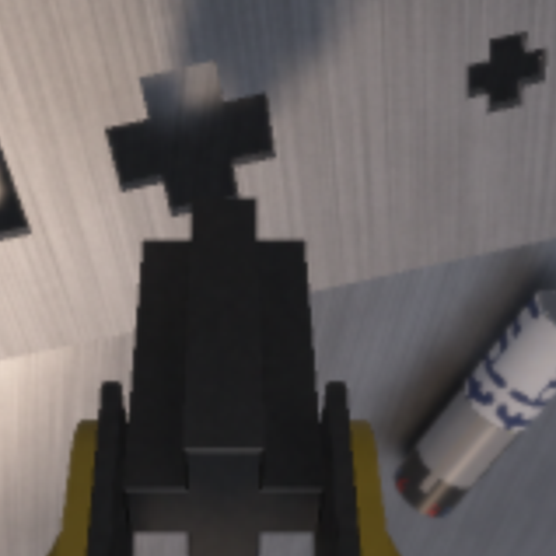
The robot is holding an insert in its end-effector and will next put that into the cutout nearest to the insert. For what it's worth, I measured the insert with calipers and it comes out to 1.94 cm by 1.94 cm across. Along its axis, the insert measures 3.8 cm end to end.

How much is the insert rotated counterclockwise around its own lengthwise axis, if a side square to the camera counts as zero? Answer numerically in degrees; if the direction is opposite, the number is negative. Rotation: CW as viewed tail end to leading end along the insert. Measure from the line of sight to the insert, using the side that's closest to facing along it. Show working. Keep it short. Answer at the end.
Across its leading end, its midline runs from (147, 261) to (299, 261)
Square to the camera, that would run from (147, 261) to (299, 261)
So it's rolled about 0°
So: 0

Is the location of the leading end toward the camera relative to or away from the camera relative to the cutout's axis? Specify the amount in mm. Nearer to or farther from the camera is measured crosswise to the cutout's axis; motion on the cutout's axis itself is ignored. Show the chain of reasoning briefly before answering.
Leading end at (223, 261), cutout at (192, 143)
Gap along the axis ≈ 23.3 mm
Pushed straight in, it lands at (197, 158)
Its miss has a component of 15.4 px away from the camera
Scale that way ≈ 6.41 px/mm
Offset = 15.4 / 6.41 = 2.4 mm
So: 2.4 mm away

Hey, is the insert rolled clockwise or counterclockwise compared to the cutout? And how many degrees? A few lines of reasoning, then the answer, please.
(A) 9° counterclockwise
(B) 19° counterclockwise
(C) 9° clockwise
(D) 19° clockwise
Across its leading end, its midline runs from (147, 261) to (299, 261)
Matched to the cutout, that would run from (149, 270) to (299, 252)
So it's rolled about 9° clockwise
So: C

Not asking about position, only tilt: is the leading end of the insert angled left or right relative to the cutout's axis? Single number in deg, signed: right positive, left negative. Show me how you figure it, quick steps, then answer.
Leading end at (223, 261)
30 mm back along its center line: (223, 448)
If it were straight, that would be at (269, 440)
The difference has a component of 46.0 px left
At about 9.7 px/mm, that's 46.0 / 9.7 = 4.7 mm
Its tail end leans asin(4.7 / 30) = 9° that way, so its leading end points right
So: 9
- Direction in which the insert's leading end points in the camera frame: [0.00, -0.75, 0.66]
